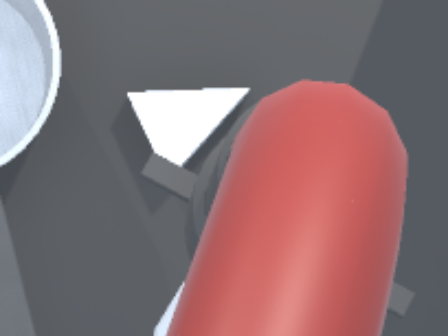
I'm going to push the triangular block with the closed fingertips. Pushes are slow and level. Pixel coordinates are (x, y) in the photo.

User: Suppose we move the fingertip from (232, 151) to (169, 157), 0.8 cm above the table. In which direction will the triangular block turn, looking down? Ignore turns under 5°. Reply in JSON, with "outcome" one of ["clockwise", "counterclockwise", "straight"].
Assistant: {"outcome": "clockwise"}
